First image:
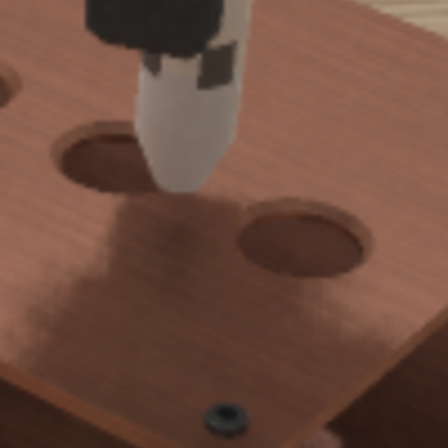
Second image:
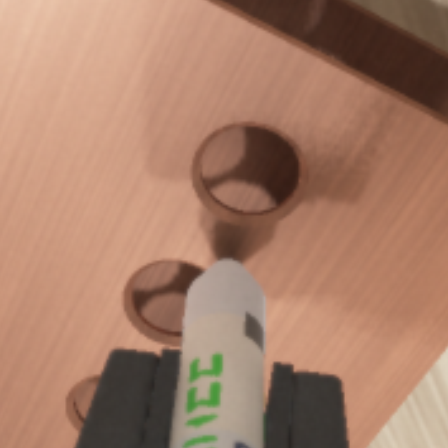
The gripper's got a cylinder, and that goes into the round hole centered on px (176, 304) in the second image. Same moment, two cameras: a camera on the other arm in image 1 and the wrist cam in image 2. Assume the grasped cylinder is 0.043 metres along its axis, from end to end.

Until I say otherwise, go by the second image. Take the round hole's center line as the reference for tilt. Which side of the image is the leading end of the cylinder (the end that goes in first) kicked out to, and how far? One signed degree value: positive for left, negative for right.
2°
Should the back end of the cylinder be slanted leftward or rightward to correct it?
It should be slanted leftward.
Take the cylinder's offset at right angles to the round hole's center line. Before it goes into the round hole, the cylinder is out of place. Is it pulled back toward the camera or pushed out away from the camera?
Pulled back
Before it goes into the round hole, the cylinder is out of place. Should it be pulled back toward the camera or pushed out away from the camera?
Pushed out
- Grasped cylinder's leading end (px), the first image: [179, 178]
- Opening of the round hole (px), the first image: [121, 156]
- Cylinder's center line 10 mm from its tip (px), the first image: [188, 94]
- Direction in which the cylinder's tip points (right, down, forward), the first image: [-0.13, 0.82, 0.55]
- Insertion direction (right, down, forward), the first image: [-0.12, 0.85, 0.52]
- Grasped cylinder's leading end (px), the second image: [227, 276]
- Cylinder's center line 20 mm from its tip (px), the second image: [221, 371]
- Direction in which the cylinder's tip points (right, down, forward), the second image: [0.02, -0.63, 0.78]
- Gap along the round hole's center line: 3 mm
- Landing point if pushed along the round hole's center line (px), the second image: [229, 263]
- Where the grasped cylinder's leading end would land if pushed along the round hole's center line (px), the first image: [177, 203]
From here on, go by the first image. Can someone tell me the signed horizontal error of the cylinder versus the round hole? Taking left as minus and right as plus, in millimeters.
+6 mm
